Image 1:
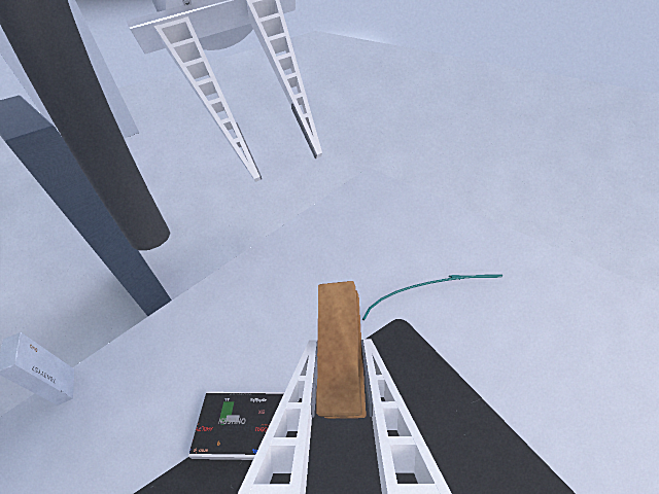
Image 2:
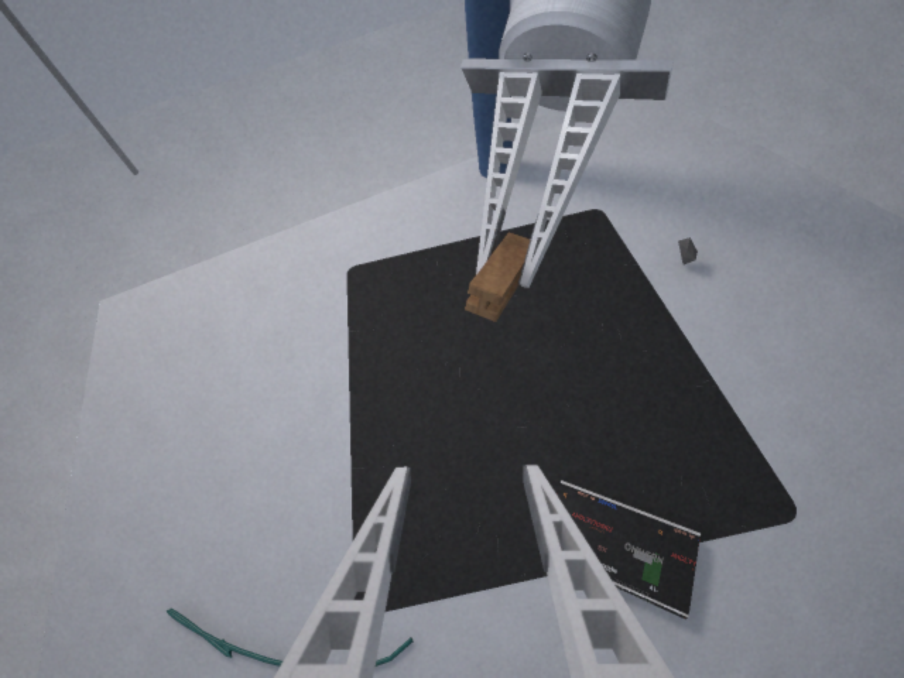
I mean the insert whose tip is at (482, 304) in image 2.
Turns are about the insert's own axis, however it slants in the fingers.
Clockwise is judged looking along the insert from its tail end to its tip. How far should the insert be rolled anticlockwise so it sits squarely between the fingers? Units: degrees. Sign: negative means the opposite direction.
-11
